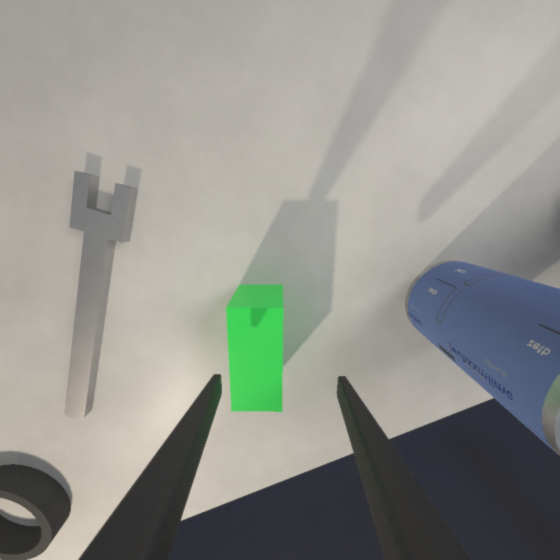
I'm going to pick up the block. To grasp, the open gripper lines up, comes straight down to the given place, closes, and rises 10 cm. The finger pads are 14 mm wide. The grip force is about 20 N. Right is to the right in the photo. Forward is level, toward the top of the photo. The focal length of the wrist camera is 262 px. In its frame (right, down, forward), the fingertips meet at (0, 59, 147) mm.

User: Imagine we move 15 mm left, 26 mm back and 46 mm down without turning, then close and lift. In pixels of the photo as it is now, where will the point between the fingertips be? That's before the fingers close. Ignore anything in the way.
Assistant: (259, 375)

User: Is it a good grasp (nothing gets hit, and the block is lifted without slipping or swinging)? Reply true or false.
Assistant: true
